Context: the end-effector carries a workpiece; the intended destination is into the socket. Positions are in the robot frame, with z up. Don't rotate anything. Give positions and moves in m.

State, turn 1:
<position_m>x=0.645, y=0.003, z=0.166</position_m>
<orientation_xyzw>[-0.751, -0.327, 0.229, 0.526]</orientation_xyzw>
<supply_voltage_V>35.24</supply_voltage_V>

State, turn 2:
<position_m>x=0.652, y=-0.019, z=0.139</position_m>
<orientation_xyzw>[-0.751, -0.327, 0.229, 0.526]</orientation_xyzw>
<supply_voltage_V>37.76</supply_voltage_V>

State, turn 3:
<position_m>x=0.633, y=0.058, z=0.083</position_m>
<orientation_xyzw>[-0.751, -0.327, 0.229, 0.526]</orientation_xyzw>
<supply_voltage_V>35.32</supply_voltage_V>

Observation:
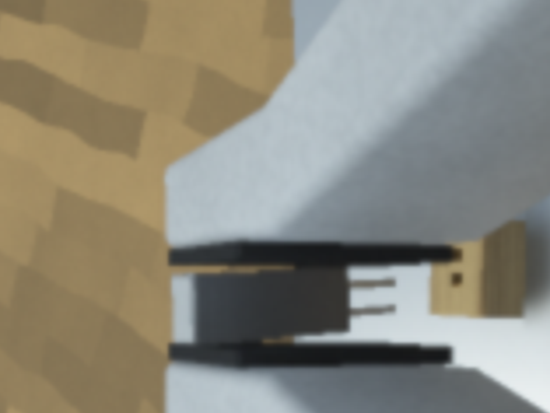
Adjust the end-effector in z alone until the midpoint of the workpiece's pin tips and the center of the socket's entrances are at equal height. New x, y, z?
x=0.633, y=0.058, z=0.071
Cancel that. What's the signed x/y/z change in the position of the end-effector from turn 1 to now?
x=-0.012, y=0.055, z=-0.083
